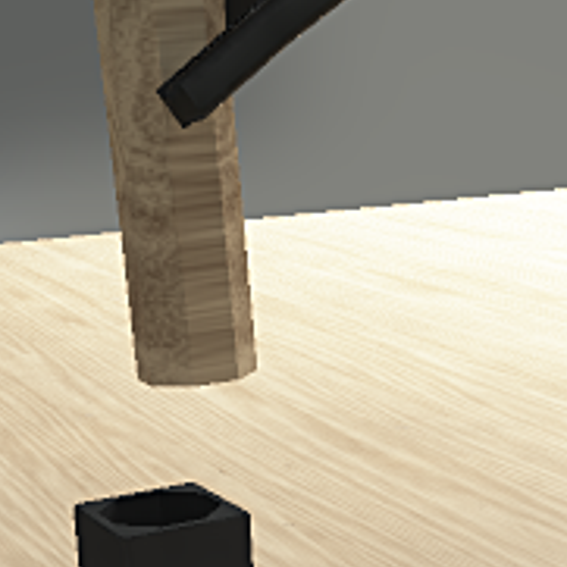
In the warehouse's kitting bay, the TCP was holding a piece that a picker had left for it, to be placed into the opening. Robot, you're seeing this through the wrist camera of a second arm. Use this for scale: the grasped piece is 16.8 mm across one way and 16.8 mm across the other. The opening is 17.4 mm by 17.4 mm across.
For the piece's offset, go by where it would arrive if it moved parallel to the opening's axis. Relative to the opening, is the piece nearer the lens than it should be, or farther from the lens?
Farther

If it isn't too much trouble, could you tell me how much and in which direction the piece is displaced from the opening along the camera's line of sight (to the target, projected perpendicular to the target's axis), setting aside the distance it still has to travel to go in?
5.2 mm away from the camera

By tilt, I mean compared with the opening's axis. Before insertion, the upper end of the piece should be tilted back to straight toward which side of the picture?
Right

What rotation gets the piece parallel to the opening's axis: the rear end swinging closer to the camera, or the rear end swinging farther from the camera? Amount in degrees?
1° closer
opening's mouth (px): (160, 508)
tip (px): (197, 374)
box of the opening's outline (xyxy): [100, 491, 219, 526]
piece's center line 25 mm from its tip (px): (179, 205)
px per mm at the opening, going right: 6.6
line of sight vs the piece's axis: 79°
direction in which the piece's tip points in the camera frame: [0.07, 0.94, 0.34]
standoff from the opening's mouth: 19.0 mm
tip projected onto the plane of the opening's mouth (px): (206, 495)
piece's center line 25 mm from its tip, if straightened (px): (185, 205)
